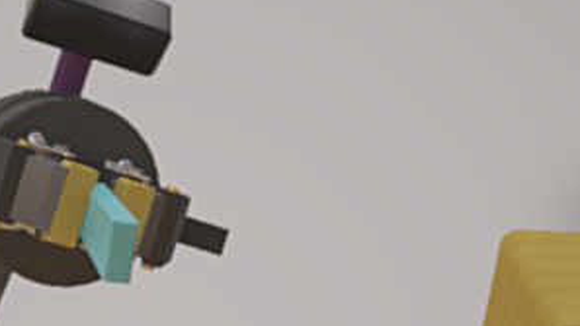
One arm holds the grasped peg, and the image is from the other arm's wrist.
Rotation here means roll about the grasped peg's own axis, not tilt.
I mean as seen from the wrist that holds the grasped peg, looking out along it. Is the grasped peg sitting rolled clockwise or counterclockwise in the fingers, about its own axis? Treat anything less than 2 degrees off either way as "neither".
clockwise
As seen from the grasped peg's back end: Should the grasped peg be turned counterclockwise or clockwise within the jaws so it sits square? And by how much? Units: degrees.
counterclockwise, 10.5 degrees
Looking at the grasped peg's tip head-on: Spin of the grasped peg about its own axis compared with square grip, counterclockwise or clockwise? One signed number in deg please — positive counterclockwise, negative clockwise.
10.5
